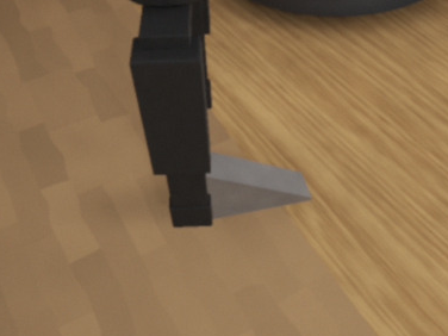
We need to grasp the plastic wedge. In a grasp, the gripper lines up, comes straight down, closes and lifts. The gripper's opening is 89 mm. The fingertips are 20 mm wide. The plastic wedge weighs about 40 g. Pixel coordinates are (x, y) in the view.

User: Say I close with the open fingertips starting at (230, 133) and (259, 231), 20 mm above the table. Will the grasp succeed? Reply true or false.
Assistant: true
